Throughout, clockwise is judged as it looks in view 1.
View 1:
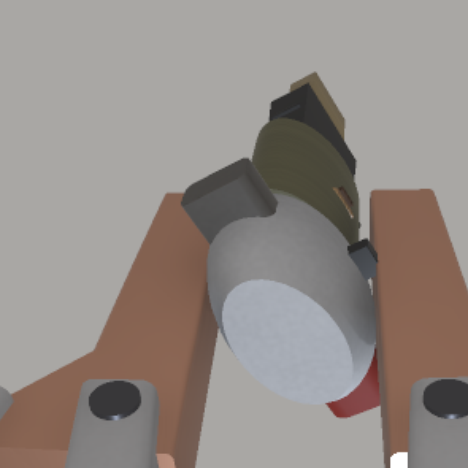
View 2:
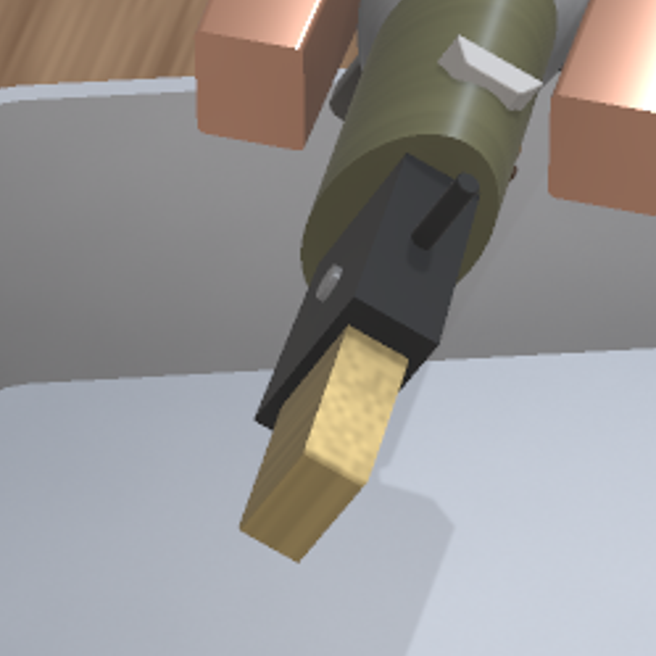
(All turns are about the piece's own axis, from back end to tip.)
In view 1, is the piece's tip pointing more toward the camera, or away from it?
away
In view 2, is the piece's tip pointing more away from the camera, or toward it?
toward
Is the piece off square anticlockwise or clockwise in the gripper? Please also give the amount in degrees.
anticlockwise, 28°
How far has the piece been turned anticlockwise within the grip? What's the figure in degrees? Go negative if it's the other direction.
+28
